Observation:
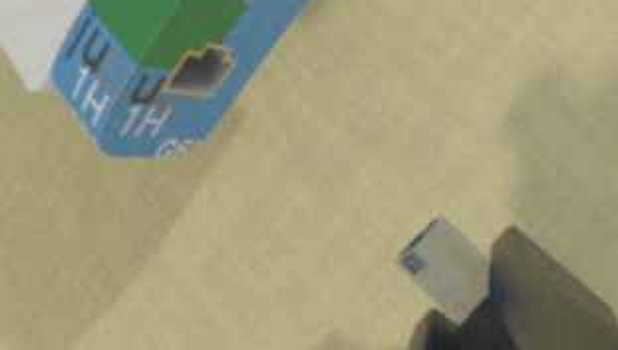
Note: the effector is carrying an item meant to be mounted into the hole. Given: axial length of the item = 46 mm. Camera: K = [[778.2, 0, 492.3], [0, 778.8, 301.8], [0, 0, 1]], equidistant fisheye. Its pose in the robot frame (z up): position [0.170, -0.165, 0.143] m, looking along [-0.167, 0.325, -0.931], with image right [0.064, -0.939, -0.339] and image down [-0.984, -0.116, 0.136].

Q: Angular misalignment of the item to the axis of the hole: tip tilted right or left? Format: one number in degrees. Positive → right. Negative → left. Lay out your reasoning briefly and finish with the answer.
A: Tip at x=416, y=239
10 mm back along its center line: x=459, y=282
If it were straight, that would be at x=456, y=283
The difference has a component of 3.9 px right
At about 6.1 px/mm, that's 3.9 / 6.1 = 0.6 mm
Its rear end leans asin(0.6 / 10) = 3° that way, so its tip points left
=> -3
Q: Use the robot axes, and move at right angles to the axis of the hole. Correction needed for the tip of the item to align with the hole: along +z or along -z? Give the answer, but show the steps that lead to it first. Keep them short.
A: Move right ≈ -8.9 mm, along [0.70, -0.60, -0.39]
Move to the far side ≈ -8.4 mm, along [-0.30, 0.25, -0.92]
z: -8.9 × -0.39 + -8.4 × -0.92 = 11.2 mm
=> +z
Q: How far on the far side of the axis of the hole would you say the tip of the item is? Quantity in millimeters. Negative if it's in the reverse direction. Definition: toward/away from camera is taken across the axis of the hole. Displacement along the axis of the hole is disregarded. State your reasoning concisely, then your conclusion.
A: Tip at x=416, y=239, hole at x=199, y=75
Gap along the axis ≈ 47.1 mm
Pushed straight in, it lands at x=253, y=61
Its miss has a component of 25.2 px to the far side
Scale that way ≈ 3.0 px/mm
Offset = 25.2 / 3.0 = 8.4 mm
=> +8.4
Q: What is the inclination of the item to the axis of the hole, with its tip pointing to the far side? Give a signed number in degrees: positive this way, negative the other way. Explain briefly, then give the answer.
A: If it were straight, the item would be seen about 75° from end-on
It's seen about 85° from end-on
Its rear end leans 85 - 75 = 10° to the far side, so its tip points to the near side
=> -10
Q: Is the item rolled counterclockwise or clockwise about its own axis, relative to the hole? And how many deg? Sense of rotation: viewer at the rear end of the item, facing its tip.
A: 0 deg
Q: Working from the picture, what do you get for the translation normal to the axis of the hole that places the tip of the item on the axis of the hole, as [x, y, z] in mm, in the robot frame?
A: [-3.7, 3.2, 11.2]
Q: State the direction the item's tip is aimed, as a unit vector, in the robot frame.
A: [0.65, 0.74, 0.19]
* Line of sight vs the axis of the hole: 55 deg
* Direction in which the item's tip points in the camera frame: [-0.72, -0.70, -0.05]
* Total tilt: 11 deg
